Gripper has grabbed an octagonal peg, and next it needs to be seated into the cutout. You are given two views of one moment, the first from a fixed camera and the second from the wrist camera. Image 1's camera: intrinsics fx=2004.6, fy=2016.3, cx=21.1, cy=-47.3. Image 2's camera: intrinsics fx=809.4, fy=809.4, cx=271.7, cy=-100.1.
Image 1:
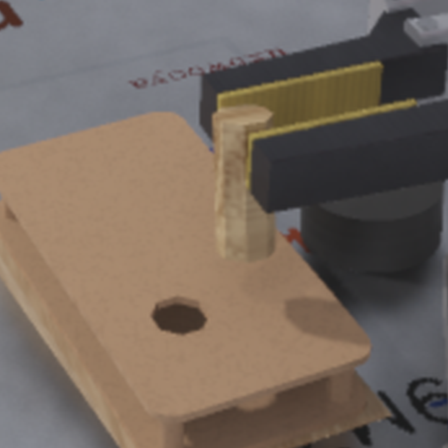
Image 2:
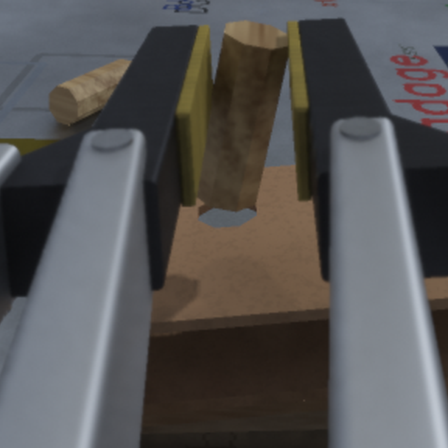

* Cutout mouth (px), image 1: (179, 315)
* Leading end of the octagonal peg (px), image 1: (246, 250)
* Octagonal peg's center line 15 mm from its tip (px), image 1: (244, 181)
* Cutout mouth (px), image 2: (227, 211)
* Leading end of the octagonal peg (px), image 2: (224, 191)
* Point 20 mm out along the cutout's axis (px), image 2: (221, 112)
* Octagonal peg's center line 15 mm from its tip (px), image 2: (241, 112)
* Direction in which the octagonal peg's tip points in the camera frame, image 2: [-0.20, 0.96, 0.19]
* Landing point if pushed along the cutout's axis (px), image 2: (228, 254)
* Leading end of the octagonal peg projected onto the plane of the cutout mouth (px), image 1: (244, 295)
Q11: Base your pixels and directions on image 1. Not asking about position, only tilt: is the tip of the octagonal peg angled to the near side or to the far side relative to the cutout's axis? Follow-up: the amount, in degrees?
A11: 14° to the near side
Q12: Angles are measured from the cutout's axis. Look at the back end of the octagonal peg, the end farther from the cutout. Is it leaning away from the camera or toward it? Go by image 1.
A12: Away
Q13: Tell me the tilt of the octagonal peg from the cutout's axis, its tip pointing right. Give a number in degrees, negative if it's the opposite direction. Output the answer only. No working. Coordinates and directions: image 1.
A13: +3
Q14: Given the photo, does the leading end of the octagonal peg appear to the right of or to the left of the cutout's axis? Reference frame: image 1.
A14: Right
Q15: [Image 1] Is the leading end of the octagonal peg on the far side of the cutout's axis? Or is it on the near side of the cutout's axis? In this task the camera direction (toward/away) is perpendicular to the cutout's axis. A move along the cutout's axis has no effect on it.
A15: Far side
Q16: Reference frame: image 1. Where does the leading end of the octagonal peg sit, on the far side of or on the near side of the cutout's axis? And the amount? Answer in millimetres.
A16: 7.1 mm to the far side
